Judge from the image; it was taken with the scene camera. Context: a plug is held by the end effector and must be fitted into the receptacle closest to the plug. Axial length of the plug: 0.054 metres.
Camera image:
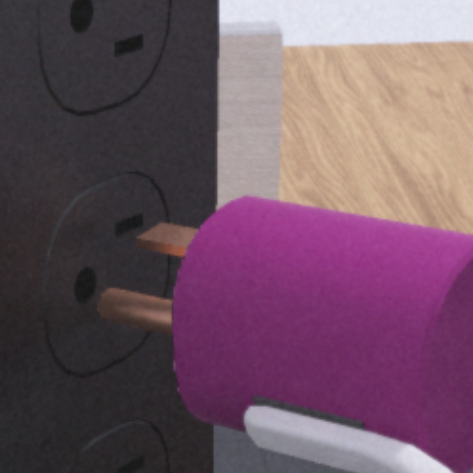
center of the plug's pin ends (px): [129, 288]
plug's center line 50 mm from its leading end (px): [447, 356]
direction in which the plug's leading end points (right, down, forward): [-0.76, -0.22, 0.61]
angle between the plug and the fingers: 0.0°
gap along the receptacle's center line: 6.0 mm
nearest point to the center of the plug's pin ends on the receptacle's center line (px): [142, 282]
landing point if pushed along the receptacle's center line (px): [96, 280]
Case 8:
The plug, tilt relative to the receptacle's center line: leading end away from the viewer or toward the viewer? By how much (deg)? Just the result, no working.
0.0°
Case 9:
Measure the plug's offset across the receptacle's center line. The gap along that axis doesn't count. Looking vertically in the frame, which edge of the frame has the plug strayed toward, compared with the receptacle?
The bottom edge
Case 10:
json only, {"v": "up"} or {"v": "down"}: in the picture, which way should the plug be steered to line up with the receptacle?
{"v": "up"}
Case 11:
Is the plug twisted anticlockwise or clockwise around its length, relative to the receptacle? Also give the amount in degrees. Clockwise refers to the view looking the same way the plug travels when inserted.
anticlockwise, 6.6°
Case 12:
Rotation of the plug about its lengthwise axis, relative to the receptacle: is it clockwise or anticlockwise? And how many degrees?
anticlockwise, 6.6°
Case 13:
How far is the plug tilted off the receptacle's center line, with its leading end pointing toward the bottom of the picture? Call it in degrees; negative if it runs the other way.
0.0
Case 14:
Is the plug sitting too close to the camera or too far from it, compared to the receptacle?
Too close
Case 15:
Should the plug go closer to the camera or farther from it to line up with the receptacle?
Farther
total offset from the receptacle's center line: 3.2 mm
